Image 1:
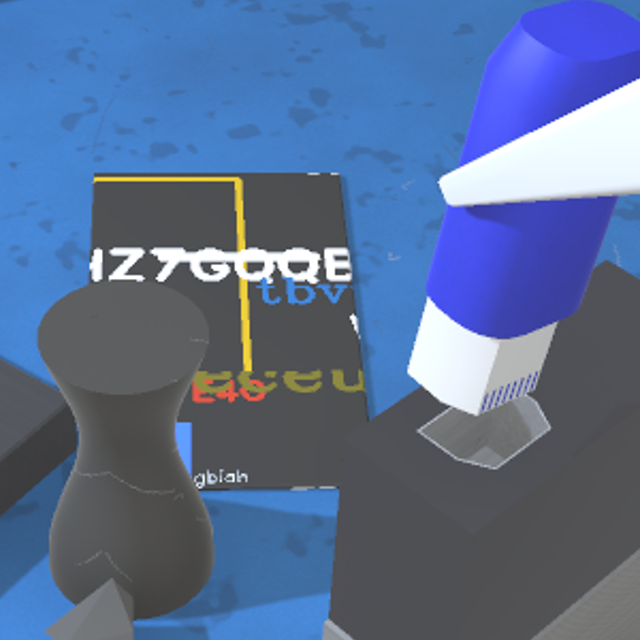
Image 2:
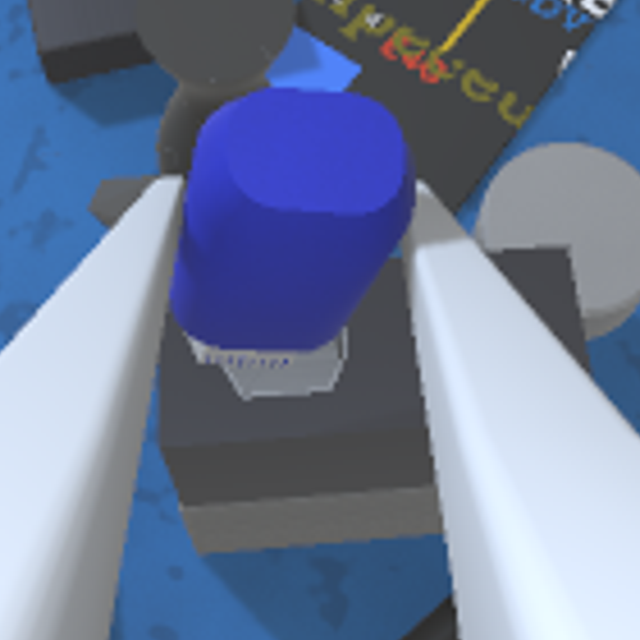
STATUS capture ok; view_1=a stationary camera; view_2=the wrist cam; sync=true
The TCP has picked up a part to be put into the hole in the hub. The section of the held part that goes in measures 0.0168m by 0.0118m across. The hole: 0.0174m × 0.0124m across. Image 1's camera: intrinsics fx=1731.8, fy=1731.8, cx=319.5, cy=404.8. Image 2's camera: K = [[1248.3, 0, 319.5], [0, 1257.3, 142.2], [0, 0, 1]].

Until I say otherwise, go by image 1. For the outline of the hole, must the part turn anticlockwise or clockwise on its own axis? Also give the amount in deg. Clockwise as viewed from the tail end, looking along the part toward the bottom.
Anticlockwise, 4.9°
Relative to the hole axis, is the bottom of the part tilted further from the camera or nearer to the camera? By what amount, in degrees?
Nearer, 5.7°
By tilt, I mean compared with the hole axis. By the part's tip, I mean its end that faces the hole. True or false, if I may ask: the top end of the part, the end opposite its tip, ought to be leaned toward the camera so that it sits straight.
True
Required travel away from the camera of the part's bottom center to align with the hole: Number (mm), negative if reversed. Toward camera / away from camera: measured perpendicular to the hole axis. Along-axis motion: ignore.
4
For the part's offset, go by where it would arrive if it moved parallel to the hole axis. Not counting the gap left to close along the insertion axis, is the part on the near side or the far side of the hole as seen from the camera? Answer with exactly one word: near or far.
near
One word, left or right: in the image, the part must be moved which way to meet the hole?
right
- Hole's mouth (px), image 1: (490, 425)
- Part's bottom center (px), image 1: (476, 379)
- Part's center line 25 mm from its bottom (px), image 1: (521, 236)
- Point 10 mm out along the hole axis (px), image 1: (498, 376)
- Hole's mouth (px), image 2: (283, 349)
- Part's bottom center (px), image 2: (245, 322)
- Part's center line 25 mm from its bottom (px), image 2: (271, 259)
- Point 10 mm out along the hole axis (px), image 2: (283, 326)
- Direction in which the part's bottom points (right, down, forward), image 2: [-0.17, 0.42, 0.89]
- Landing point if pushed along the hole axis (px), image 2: (248, 350)
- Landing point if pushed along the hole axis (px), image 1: (467, 441)
